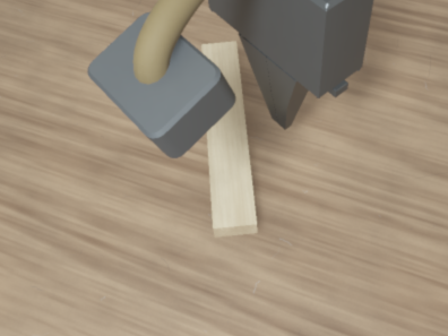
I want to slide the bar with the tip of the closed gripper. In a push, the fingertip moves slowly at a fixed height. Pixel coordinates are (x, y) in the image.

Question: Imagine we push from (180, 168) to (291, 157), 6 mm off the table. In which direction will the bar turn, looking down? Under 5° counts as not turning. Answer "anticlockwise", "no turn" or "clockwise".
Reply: anticlockwise
